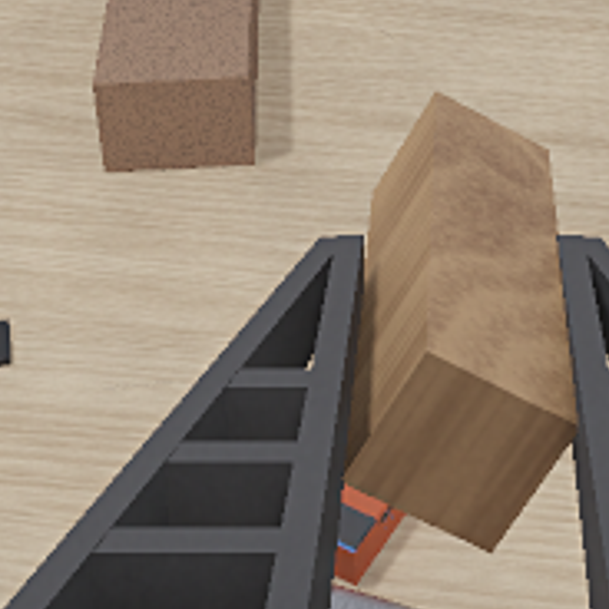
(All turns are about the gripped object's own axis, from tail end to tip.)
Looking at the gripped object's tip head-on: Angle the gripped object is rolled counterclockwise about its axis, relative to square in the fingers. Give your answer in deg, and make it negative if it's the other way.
29.9

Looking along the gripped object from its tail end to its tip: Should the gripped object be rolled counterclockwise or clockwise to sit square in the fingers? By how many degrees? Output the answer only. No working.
Counterclockwise, 29.9°

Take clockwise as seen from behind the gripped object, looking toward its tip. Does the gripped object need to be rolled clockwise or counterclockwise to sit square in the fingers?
Counterclockwise

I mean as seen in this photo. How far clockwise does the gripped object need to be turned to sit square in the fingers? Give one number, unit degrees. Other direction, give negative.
-29.9
